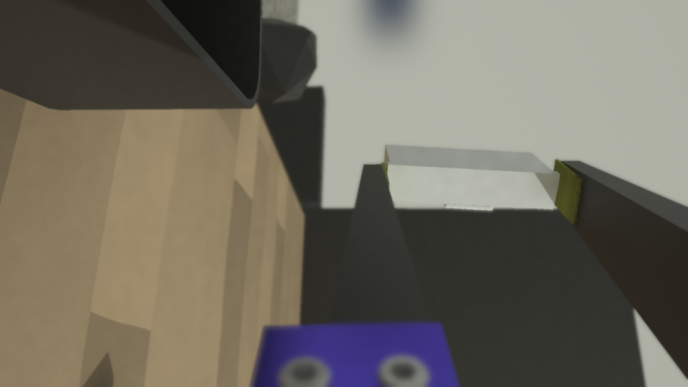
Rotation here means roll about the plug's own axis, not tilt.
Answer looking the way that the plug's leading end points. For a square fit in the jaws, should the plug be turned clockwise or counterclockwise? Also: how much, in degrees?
Counterclockwise, 4°

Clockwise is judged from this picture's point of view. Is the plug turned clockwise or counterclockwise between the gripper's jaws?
Clockwise
